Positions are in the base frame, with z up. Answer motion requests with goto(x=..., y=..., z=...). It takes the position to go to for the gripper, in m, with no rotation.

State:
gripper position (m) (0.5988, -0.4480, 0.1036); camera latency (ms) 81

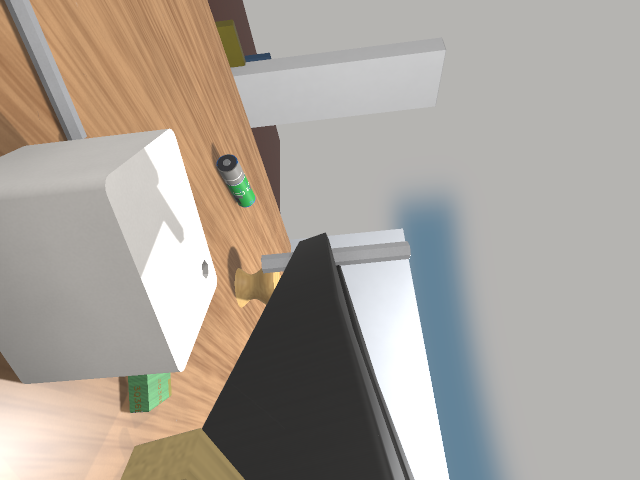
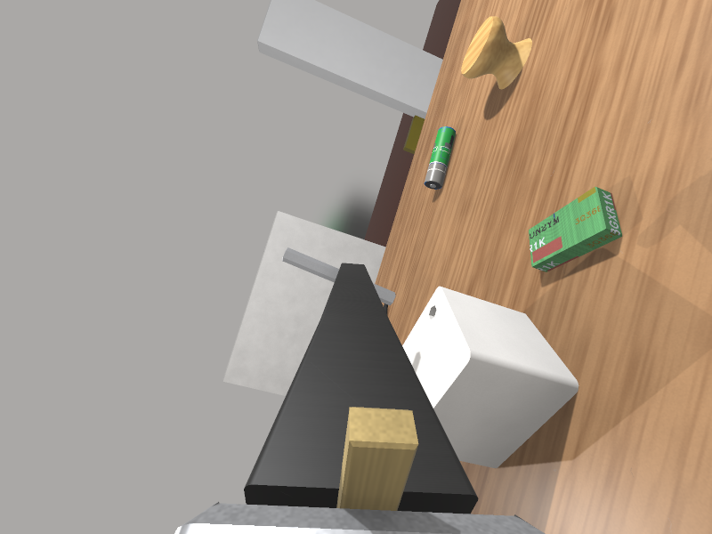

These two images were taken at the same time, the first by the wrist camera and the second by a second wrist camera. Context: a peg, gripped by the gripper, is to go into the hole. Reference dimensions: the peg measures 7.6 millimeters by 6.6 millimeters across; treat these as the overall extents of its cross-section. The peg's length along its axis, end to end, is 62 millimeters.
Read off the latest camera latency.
81 ms
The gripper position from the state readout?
(0.5988, -0.4480, 0.1036)
